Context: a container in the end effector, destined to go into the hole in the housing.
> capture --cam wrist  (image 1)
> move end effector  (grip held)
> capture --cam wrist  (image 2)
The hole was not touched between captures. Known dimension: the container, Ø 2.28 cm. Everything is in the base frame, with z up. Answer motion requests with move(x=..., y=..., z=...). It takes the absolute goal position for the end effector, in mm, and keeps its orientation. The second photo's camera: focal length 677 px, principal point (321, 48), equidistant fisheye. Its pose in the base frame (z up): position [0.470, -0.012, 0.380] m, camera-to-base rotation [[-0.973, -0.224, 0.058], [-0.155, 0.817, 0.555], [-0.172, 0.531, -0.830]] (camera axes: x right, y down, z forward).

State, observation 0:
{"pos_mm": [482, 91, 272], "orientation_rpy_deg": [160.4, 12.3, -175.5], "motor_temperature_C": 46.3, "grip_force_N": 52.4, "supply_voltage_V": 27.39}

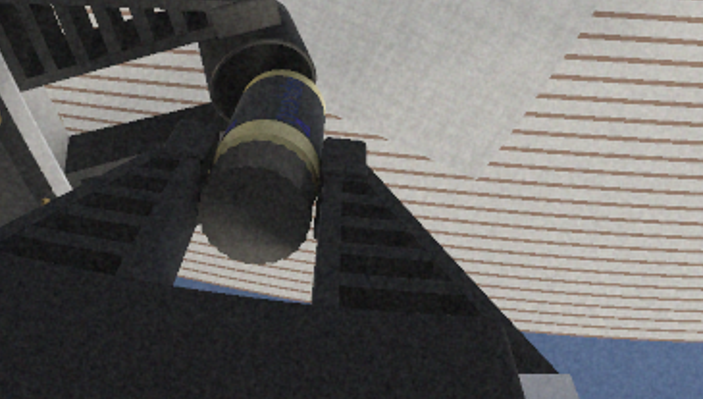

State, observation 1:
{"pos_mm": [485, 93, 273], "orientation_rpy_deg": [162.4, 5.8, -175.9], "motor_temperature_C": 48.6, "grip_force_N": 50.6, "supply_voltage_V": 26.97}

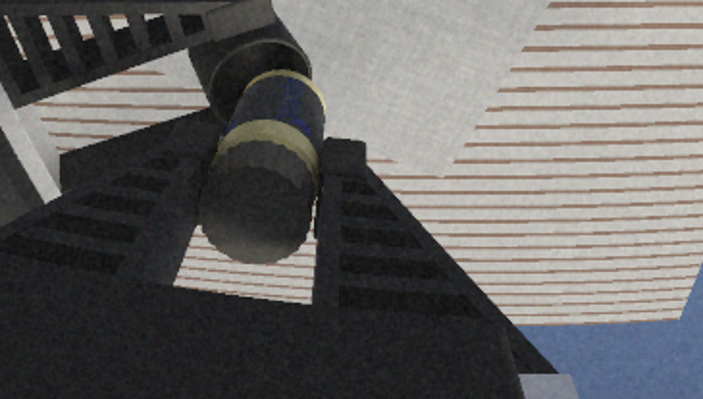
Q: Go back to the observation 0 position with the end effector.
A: move(x=482, y=91, z=272)
